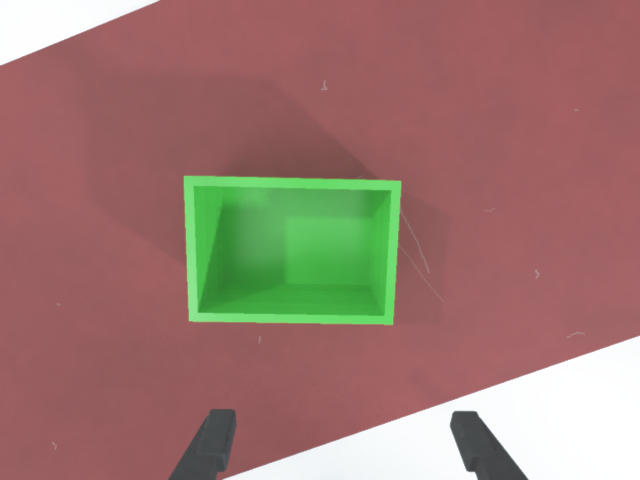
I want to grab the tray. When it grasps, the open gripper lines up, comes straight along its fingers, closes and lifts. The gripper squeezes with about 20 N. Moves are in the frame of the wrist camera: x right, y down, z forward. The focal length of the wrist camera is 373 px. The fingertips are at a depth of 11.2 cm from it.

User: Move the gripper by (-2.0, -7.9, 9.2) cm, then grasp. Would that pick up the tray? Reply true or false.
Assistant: false
